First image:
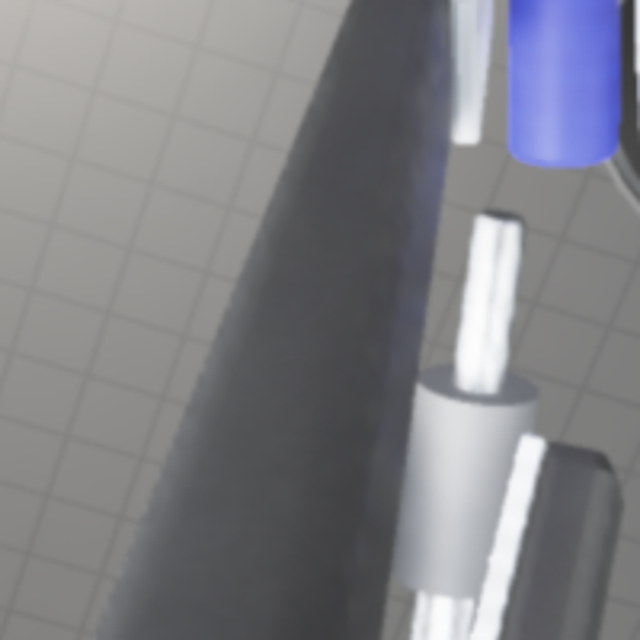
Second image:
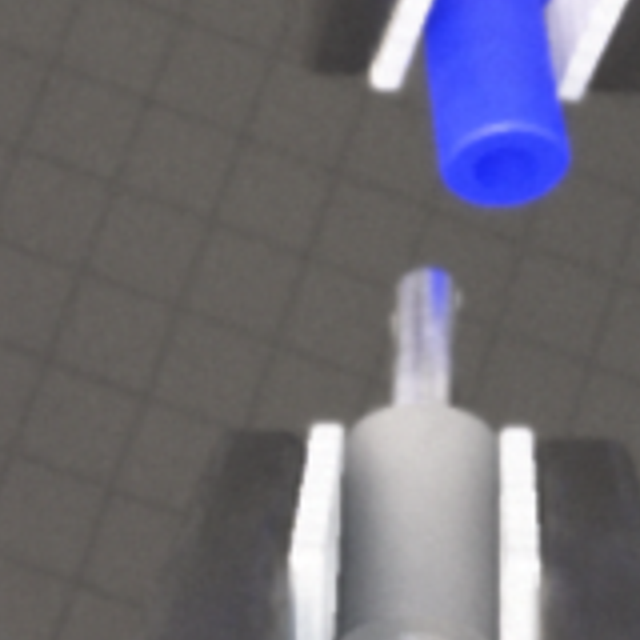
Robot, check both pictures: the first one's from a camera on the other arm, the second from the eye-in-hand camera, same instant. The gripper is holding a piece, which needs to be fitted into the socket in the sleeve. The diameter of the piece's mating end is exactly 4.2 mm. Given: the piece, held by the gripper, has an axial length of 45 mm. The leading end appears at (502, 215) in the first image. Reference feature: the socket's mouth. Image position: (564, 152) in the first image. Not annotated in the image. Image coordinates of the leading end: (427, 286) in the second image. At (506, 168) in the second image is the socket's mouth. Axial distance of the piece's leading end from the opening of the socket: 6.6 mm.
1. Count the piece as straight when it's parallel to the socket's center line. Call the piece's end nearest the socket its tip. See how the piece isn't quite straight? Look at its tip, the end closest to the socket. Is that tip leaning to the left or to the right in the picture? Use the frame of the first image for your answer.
Right
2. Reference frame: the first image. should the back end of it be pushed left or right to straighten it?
right
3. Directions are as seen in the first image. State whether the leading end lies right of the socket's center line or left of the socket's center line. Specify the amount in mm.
4.9 mm left
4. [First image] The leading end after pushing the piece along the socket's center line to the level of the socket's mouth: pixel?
(501, 136)
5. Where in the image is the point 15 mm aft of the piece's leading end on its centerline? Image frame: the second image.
(422, 464)
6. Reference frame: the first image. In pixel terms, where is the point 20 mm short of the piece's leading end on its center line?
(468, 453)
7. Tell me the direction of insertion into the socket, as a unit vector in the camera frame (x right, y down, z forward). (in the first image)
[0.00, -0.99, -0.16]
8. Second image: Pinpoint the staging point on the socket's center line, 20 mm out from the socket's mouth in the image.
(544, 411)
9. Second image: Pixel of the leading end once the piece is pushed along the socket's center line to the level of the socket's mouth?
(417, 210)
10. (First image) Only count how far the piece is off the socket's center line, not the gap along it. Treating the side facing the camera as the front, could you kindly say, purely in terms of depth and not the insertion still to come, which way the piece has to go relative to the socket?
Toward the front
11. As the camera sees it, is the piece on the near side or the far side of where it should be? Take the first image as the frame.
the far side
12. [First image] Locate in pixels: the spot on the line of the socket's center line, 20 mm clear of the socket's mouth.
(564, 397)
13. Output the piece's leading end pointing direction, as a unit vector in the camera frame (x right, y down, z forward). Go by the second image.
[0.03, -0.79, 0.61]
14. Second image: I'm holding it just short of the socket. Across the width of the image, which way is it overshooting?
To the left.
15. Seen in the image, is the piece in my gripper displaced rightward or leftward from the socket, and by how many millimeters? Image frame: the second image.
Leftward, 6.3 mm
